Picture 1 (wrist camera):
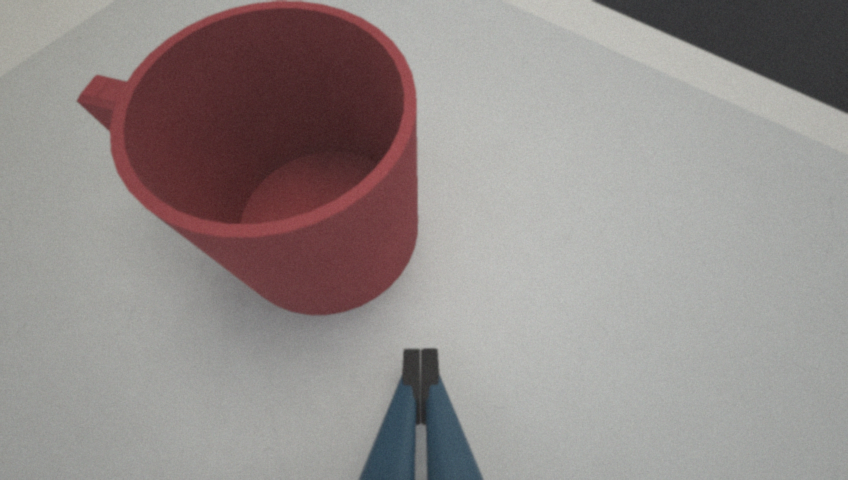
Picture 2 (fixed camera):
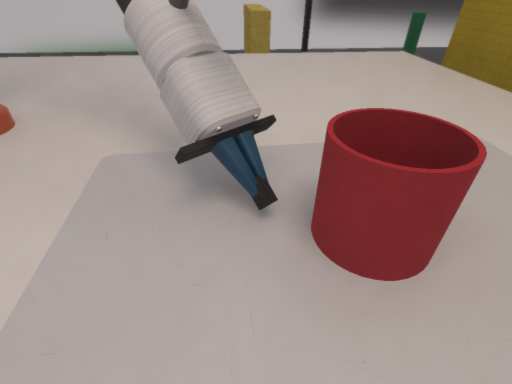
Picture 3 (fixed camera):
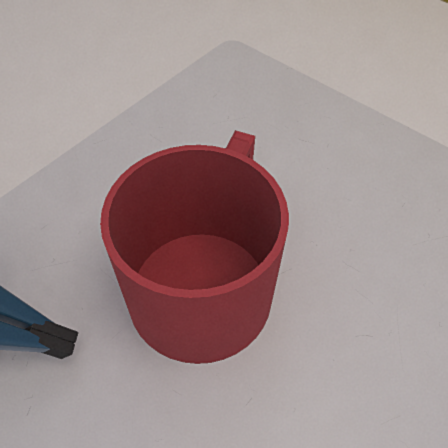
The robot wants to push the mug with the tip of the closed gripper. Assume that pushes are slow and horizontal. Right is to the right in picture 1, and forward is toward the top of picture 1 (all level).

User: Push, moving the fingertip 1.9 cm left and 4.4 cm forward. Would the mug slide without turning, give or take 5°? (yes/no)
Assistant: no

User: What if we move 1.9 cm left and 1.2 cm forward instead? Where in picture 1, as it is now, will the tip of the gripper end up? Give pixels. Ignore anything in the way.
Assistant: [370, 327]
